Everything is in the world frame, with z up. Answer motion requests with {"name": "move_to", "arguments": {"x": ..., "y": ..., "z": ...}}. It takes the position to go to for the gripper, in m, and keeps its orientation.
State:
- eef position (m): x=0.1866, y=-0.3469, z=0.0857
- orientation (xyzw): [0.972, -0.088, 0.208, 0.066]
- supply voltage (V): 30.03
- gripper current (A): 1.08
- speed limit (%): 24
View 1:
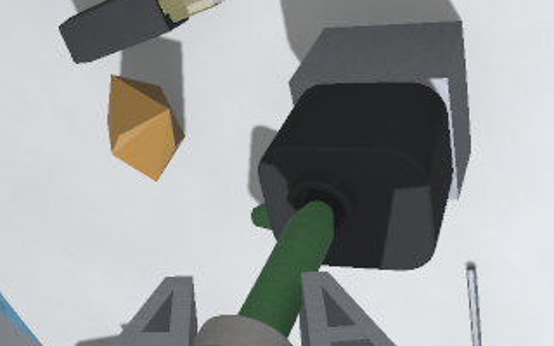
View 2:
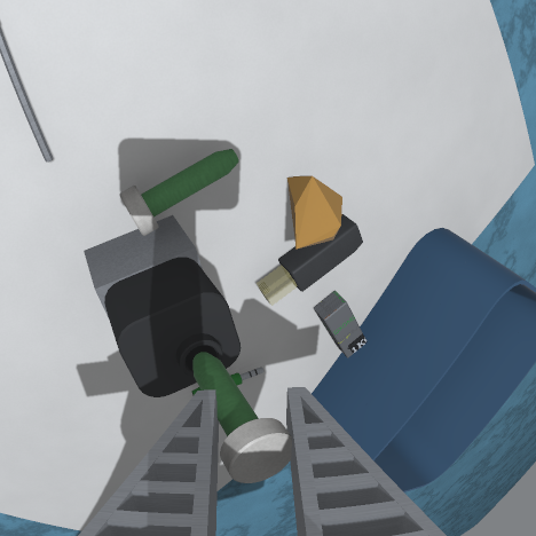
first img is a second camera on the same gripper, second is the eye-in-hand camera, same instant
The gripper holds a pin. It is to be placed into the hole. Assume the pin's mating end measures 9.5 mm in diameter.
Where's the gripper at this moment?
x=0.1866, y=-0.3469, z=0.0857
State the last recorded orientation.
[0.972, -0.088, 0.208, 0.066]
